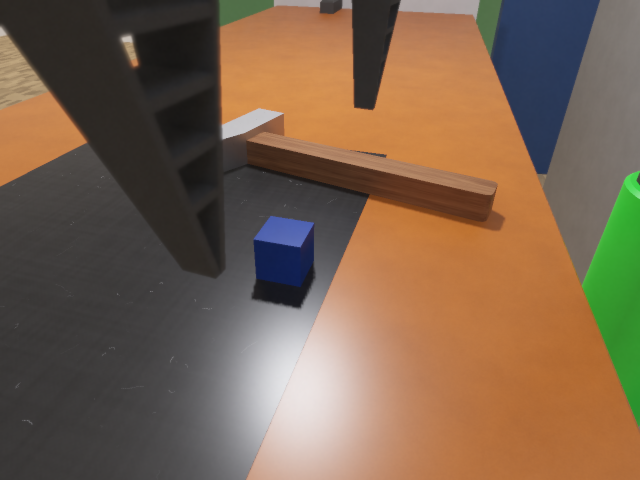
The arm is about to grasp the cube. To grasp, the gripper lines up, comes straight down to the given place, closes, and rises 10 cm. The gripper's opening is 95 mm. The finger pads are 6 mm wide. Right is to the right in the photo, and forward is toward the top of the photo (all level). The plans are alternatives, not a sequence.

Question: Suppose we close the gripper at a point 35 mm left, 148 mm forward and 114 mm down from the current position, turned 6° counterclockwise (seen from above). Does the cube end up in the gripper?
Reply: No.

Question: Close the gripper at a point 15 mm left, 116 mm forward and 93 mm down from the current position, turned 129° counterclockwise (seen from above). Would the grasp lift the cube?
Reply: No

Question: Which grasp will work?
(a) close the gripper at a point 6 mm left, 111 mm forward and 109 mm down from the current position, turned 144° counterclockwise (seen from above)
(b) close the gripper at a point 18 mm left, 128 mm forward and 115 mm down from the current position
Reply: (b)

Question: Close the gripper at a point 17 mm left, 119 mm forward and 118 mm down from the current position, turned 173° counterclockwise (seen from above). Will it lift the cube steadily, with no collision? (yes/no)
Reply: yes

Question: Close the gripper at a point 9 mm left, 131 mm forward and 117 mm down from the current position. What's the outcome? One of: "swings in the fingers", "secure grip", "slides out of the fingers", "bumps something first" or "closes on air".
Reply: secure grip

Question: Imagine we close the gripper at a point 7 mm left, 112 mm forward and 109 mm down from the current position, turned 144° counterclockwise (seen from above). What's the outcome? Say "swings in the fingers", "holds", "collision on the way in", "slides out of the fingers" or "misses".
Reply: slides out of the fingers

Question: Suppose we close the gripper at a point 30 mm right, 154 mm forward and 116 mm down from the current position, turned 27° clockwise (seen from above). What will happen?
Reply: A finger hits the cube on the way in.

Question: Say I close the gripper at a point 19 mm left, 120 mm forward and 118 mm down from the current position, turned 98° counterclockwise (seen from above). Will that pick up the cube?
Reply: Yes.
